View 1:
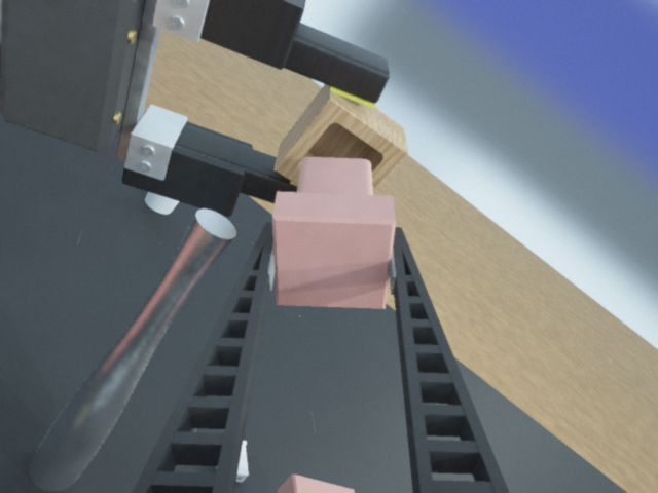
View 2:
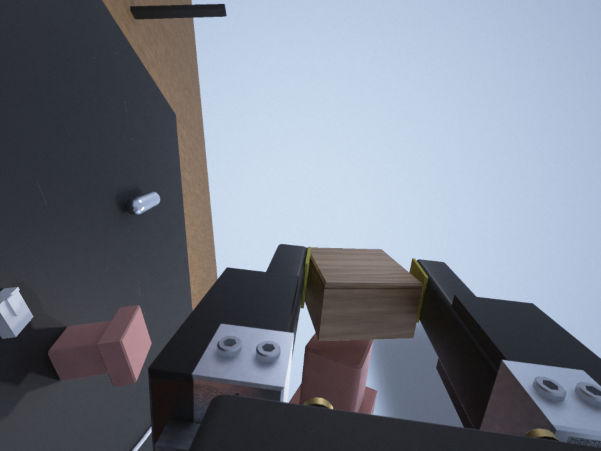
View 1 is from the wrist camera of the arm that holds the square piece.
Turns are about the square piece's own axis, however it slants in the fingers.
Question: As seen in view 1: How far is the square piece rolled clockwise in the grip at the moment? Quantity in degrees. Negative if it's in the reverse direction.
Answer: 0

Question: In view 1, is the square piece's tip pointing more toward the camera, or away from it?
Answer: away

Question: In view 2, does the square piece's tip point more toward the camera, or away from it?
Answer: toward
